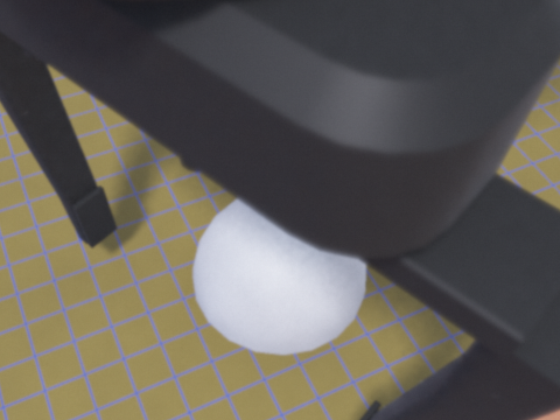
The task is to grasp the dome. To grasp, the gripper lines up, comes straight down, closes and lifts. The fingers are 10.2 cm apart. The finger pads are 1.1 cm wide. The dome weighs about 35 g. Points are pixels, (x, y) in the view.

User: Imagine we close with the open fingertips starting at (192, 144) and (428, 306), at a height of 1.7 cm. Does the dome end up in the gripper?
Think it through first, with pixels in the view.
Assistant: Way in: clear.
The fingers overlap it by 1.2 cm from their tips.
They meet a corner or a slope.
That's too steep for friction to hold.
Answer: No
